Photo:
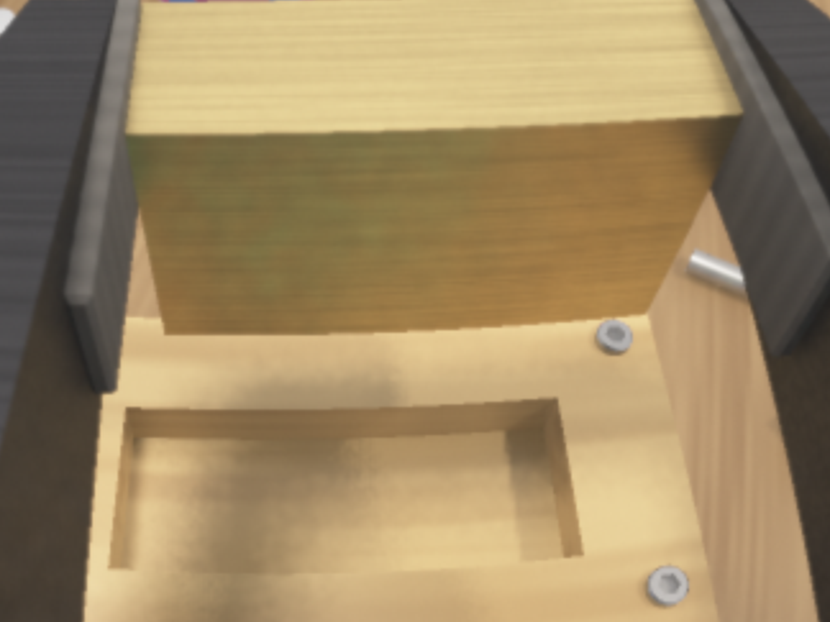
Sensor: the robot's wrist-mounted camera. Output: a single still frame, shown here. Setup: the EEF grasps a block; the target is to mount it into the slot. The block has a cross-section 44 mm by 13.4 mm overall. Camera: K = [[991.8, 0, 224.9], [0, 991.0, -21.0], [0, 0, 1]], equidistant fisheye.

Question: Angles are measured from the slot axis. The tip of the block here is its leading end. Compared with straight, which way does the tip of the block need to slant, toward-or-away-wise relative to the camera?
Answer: Toward the camera
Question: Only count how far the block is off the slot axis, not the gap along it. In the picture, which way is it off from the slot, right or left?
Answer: right
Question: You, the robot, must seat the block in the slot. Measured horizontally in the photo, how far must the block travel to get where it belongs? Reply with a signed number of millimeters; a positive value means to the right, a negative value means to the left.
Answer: -2.7 mm
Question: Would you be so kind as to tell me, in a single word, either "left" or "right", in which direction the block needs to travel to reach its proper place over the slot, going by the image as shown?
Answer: left
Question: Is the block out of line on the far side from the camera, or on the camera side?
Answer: On the far side from the camera, 9.7 mm.
